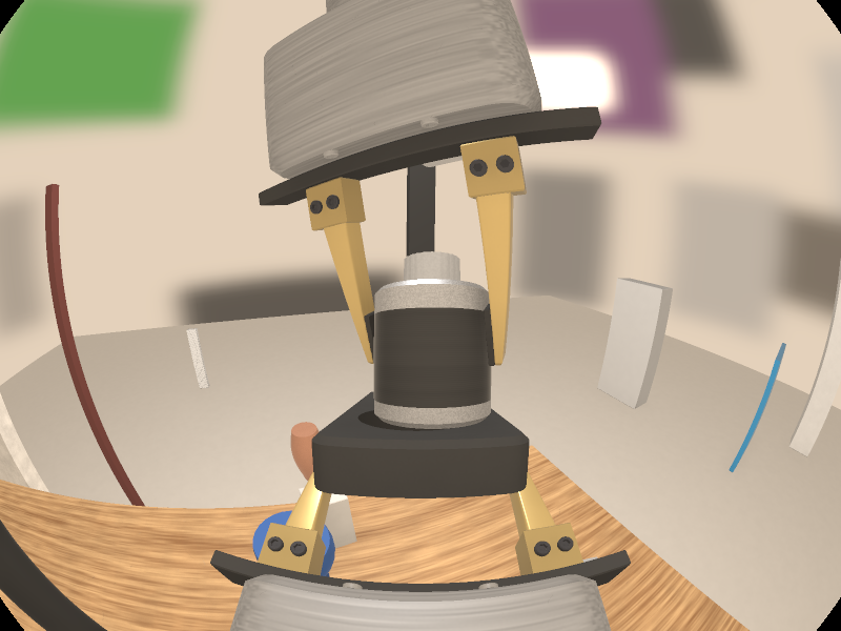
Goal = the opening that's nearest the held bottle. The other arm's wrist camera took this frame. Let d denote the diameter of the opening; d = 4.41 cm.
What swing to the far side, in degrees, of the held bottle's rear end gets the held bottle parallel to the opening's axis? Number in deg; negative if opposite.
0

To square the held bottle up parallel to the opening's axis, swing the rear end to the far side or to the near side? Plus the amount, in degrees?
0 degrees
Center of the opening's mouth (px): (416, 416)
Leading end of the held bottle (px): (432, 416)
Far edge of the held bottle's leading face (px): (431, 407)
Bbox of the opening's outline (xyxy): [358, 407, 475, 430]
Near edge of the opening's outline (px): (415, 430)
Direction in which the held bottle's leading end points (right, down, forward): [0.00, 0.99, -0.12]

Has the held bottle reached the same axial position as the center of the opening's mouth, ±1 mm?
Yes
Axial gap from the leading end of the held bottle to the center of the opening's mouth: 0 mm
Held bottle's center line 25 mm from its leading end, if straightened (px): (432, 349)
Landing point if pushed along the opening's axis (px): (432, 417)
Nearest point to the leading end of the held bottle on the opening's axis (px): (416, 415)
